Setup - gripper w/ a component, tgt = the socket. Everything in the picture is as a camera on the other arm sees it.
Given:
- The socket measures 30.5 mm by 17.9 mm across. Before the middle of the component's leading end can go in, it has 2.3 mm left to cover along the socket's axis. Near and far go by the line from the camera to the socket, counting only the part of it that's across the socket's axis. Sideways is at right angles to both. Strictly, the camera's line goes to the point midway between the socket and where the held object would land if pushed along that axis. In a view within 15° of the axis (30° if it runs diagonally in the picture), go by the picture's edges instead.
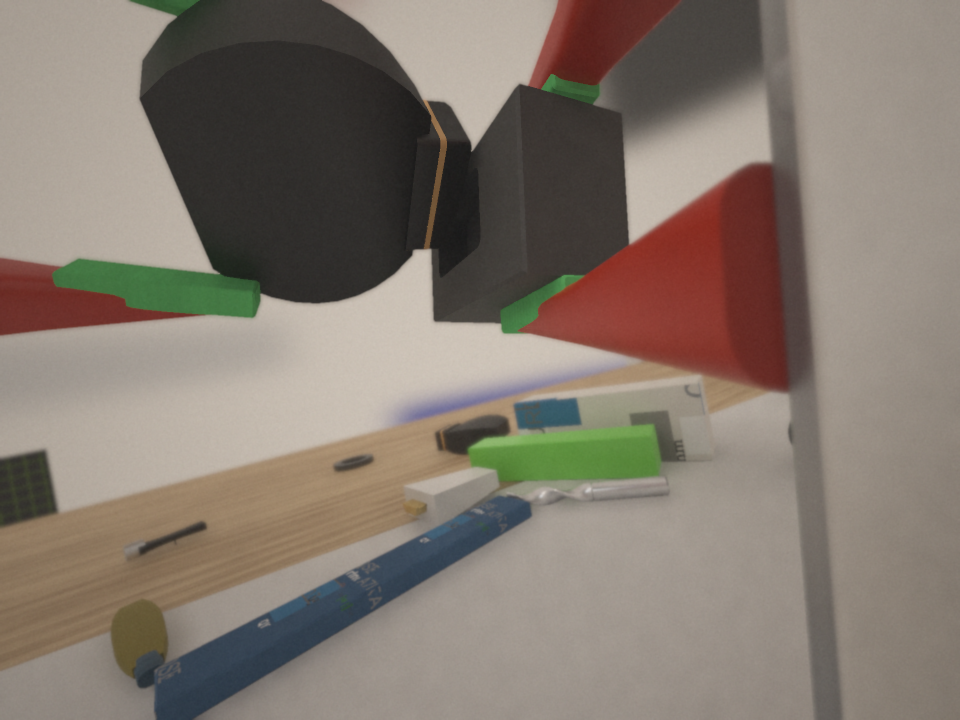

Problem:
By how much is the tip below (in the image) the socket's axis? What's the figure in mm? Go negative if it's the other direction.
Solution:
-10.9
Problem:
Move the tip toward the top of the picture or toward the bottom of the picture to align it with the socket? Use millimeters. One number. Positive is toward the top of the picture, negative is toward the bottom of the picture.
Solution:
-10.9
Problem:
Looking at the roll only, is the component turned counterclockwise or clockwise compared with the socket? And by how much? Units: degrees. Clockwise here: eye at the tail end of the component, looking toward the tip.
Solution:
Counterclockwise, 29°
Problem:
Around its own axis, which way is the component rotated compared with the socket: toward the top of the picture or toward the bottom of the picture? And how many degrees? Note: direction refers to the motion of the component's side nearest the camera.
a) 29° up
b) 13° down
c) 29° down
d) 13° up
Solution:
a
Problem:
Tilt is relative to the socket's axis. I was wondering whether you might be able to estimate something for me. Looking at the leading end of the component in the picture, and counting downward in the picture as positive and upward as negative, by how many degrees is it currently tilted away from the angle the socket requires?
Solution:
-8°
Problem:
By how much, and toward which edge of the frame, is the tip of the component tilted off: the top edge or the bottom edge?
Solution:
8° toward the top edge
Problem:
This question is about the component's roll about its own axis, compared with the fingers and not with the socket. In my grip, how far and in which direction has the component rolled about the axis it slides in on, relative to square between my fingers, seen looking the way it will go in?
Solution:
28° clockwise
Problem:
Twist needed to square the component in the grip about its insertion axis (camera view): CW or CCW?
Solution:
CCW
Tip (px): (449, 181)
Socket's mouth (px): (456, 229)
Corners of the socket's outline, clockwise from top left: (477, 163), (480, 244), (439, 279), (437, 218)
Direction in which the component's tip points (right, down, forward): [0.91, -0.17, 0.38]
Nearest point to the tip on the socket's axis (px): (447, 228)
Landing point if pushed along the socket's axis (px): (458, 182)
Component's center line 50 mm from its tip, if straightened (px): (205, 140)
